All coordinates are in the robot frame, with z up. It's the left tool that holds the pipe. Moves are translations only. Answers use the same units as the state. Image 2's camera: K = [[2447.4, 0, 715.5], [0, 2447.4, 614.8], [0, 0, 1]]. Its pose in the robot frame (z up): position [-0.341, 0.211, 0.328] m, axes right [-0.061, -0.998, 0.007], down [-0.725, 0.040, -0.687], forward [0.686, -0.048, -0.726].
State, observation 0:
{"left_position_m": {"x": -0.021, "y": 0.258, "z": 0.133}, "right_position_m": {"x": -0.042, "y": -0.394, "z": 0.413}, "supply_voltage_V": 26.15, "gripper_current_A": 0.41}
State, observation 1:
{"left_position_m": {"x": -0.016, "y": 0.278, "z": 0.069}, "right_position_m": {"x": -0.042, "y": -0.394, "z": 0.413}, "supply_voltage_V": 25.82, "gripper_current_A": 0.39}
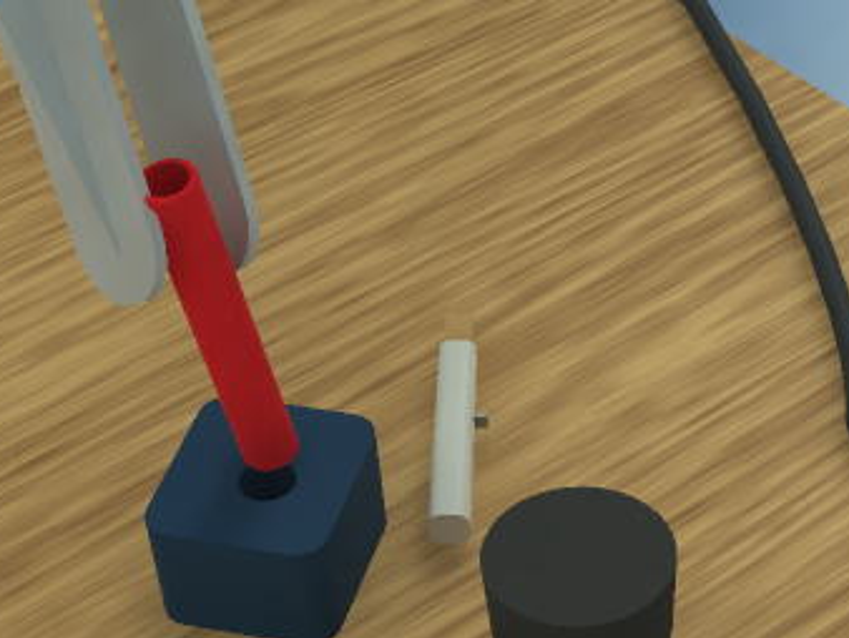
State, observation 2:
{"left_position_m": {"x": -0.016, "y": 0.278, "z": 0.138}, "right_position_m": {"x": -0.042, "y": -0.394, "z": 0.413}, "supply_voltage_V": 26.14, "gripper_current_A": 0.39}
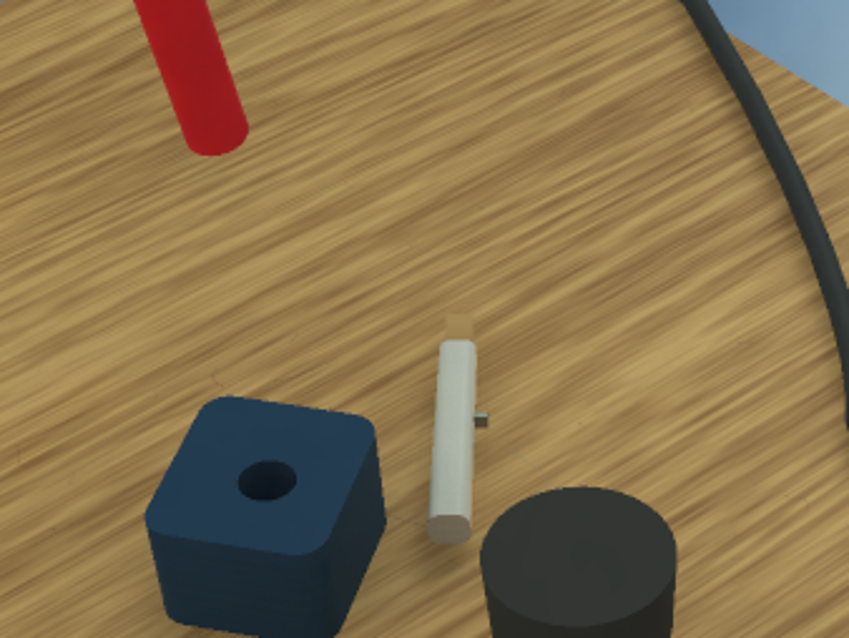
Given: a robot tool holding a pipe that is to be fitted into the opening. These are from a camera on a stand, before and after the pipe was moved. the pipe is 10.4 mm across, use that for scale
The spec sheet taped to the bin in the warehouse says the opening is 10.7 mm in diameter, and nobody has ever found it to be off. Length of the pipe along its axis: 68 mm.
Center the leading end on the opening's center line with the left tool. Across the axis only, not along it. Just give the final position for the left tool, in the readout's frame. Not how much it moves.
{"x": -0.023, "y": 0.278, "z": 0.138}
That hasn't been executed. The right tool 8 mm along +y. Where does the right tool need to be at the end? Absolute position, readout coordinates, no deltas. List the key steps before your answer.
Now at {"x": -0.042, "y": -0.394, "z": 0.413}
Move by {"x": 0.000, "y": 0.008, "z": 0.000}
x: -0.042 + 0.000 = -0.042
y: -0.394 + 0.008 = -0.386
z: 0.413 + 0.000 = 0.413
So: {"x": -0.042, "y": -0.386, "z": 0.413}
